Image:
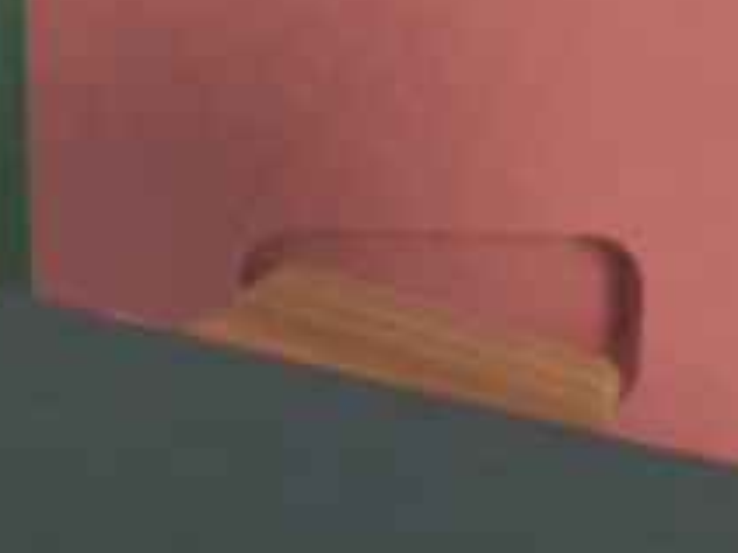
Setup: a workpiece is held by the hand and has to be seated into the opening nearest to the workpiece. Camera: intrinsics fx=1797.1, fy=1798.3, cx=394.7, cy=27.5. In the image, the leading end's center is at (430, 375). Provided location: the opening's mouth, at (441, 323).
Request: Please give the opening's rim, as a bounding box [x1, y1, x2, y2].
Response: [240, 227, 646, 417]
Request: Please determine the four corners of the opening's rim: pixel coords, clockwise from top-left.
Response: (240, 227), (646, 235), (637, 417), (240, 409)
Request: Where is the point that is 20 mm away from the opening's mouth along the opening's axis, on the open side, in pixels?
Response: (446, 440)
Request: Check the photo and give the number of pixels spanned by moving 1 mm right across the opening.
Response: 13.4
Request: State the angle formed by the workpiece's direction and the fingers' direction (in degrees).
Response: 14
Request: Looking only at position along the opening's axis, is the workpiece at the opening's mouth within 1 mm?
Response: no
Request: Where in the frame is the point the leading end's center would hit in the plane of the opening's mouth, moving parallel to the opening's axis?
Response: (429, 320)
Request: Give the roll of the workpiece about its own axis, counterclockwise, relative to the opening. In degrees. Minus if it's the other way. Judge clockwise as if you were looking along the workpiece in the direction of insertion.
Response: -13
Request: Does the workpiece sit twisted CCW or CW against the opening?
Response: It sits twisted 13° CW.
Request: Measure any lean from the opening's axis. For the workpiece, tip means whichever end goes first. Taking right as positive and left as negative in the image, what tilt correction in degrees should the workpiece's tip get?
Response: -11°
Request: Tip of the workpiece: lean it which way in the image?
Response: Left
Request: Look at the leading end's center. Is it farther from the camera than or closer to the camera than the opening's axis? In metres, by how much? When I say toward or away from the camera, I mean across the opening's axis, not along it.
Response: 0.000 m
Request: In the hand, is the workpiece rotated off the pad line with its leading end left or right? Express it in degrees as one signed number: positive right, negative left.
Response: 13
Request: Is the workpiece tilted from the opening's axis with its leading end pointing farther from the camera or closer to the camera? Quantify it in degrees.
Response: 10° farther
